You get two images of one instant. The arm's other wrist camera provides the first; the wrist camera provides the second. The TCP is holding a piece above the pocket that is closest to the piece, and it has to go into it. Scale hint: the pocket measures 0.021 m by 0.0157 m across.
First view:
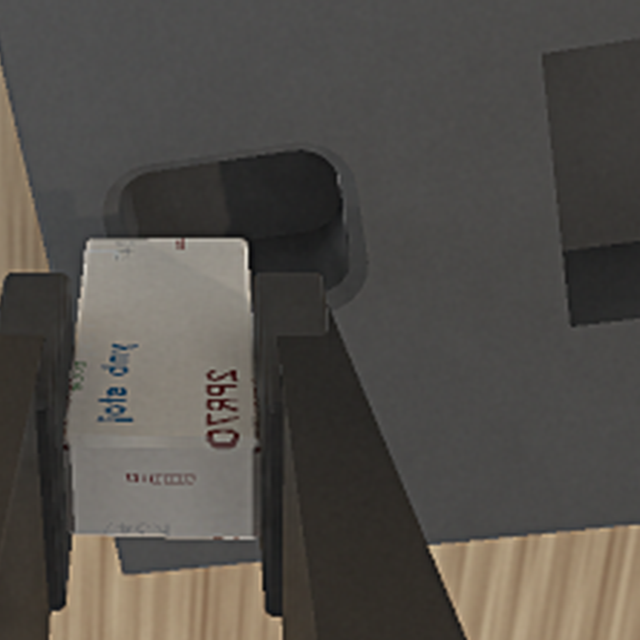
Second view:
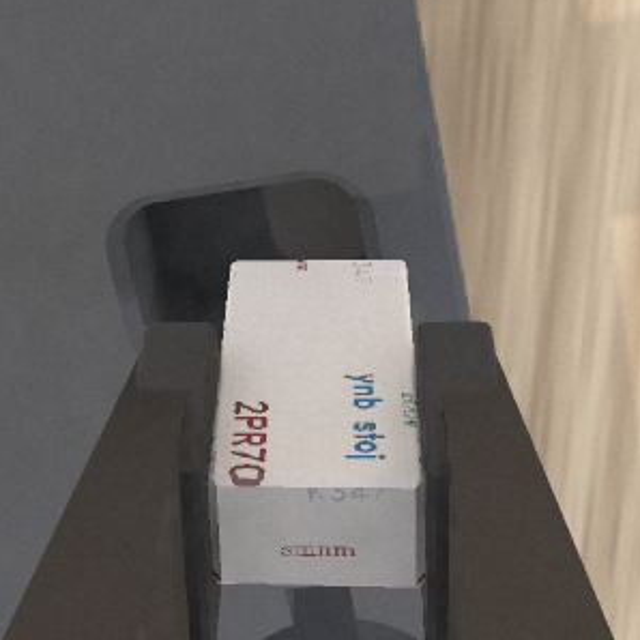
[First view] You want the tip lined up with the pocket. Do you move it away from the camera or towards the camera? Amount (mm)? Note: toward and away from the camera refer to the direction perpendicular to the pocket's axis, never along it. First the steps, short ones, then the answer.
The first view: tip at (167, 279), pocket at (234, 240)
The second view: tip at (319, 305), pocket at (247, 276)
Let g be the gap along the axis, d the offset away from the first view's camera, and s the offset to the right in the first view
s ≈ -6.4 mm
In the first view it looks 3.3 mm out along the axis: 0.48 g + 0.88 d + 0.04 s = 3.3
In the second view it looks 1.8 mm out along the axis: 0.47 g - 0.87 d + 0.12 s = 1.8
Solving: g = 6.4 mm, d = 0.5 mm
Answer: Towards, 0.5 mm

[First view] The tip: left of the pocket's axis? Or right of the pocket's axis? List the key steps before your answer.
Tip at (167, 279), pocket at (234, 240)
Gap along the axis ≈ 6.4 mm
Pushed straight in, it lands at (167, 246)
Its miss has a component of 67.1 px left
Scale that way ≈ 10.57 px/mm
Offset = 67.1 / 10.57 = 6.3 mm
Answer: Left

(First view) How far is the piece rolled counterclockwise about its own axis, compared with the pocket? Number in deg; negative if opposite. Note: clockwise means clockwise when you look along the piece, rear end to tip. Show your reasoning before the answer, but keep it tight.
Across its tip, its midline runs from (95, 279) to (240, 279)
Matched to the pocket, that would run from (96, 289) to (239, 269)
So it's rolled about 9° clockwise
Answer: -9

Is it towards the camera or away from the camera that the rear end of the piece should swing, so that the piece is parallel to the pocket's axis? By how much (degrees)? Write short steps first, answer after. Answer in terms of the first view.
If it were straight, the piece would be seen about 30° from end-on
It's seen about 30° from end-on
Its rear end leans 30 - 30 = 0°
Answer: 0 degrees
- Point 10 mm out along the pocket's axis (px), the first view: (238, 293)
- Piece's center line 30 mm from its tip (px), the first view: (162, 475)
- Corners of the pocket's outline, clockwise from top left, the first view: (110, 184), (334, 150), (358, 296), (141, 324)
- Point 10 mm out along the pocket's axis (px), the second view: (241, 333)
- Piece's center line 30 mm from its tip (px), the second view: (316, 517)
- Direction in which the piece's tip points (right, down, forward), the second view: [0.13, -0.40, 0.91]
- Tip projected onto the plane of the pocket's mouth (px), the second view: (319, 269)

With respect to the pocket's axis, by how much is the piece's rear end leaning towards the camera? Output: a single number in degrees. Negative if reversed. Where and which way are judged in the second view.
0
